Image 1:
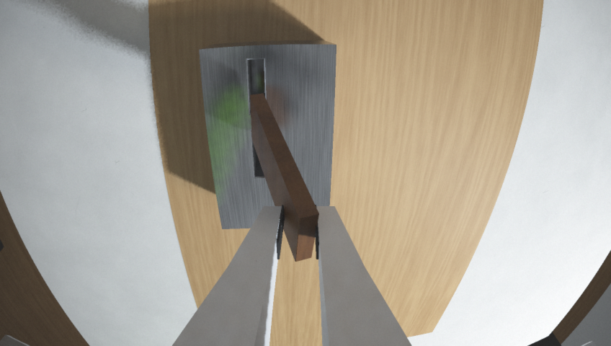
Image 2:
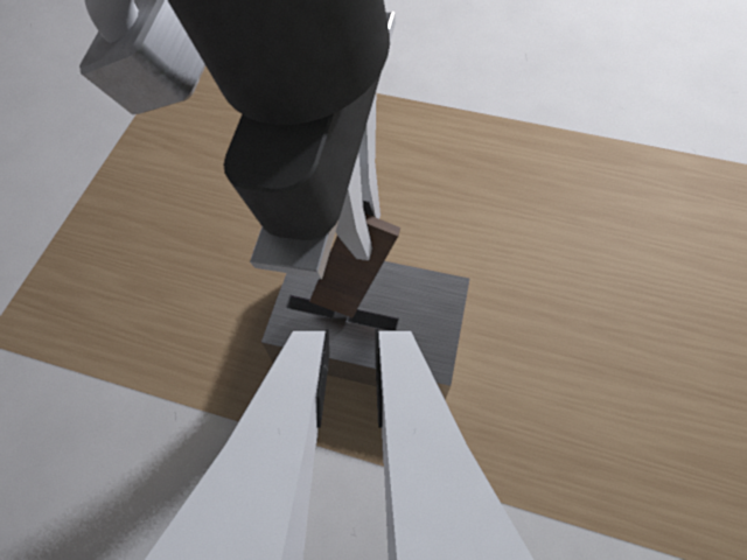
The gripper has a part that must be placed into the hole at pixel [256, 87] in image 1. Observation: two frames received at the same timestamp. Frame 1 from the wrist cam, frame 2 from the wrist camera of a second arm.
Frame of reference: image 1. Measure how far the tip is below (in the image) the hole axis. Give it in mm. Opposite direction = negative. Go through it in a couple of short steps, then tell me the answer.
Tip at (257, 117), hole at (256, 87)
Gap along the axis ≈ 7.9 mm
Pushed straight in, it lands at (257, 112)
Its miss has a component of 25.5 px down in the image
Scale that way ≈ 1.86 px/mm
Offset = 25.5 / 1.86 = 13.7 mm
So: 13.7

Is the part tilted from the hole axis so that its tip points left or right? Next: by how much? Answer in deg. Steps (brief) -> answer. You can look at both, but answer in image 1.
Tip at (257, 117)
50 mm back along its center line: (285, 188)
If it were straight, that would be at (251, 160)
The difference has a component of 31.4 px right
At about 2.73 px/mm, that's 31.4 / 2.73 = 11.5 mm
Its back end leans asin(11.5 / 50) = 13° that way, so its tip points left
So: left, 13°

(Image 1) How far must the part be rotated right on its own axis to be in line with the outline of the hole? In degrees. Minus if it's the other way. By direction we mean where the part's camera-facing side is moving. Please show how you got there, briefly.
Across its tip, its midline runs from (250, 118) to (263, 116)
Matched to the hole, that would run from (250, 118) to (263, 116)
So it's rolled about 0°
So: 0

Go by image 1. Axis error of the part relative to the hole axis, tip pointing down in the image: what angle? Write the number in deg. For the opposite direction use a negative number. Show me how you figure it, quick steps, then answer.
Tip at (257, 117)
50 mm back along its center line: (285, 188)
If it were straight, that would be at (251, 160)
The difference has a component of 34.9 px down in the image
At about 2.41 px/mm, that's 34.9 / 2.41 = 14.5 mm
Its back end leans asin(14.5 / 50) = 17° that way, so its tip points up in the image
So: -17
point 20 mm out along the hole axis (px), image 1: (254, 96)
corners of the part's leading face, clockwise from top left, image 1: (249, 94), (263, 93), (263, 137), (251, 139)
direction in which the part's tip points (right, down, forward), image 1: [-0.33, -0.68, 0.66]
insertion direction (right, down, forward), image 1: [-0.11, -0.47, 0.88]
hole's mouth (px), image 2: (311, 306)
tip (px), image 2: (332, 305)
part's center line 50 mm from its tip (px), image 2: (358, 252)
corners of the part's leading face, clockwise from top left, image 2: (312, 293), (354, 309), (352, 318), (308, 301)
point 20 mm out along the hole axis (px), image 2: (307, 291)
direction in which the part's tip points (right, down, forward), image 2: [-0.31, 0.58, 0.75]
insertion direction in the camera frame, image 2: [0.03, 0.48, 0.88]
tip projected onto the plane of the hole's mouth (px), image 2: (333, 311)
